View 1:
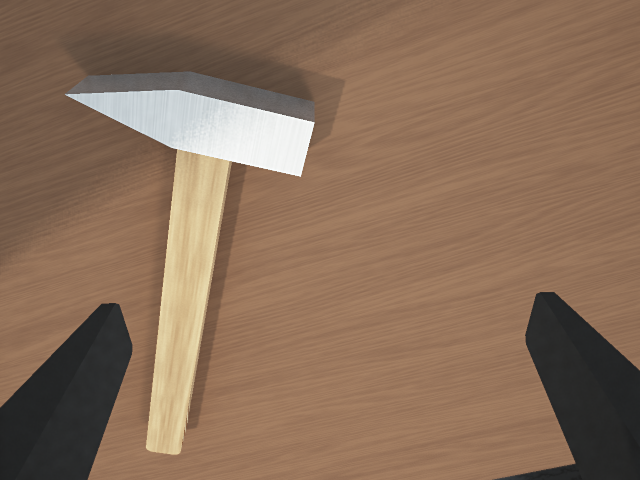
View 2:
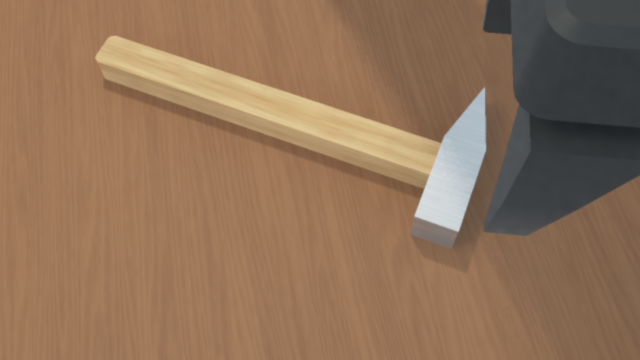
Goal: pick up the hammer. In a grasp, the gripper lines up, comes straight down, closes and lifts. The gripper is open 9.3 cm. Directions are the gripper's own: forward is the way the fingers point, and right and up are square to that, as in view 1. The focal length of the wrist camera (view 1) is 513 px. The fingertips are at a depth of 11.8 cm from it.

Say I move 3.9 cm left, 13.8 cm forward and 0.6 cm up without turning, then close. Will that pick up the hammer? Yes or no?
No

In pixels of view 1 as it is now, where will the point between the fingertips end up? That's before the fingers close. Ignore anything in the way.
(234, 101)
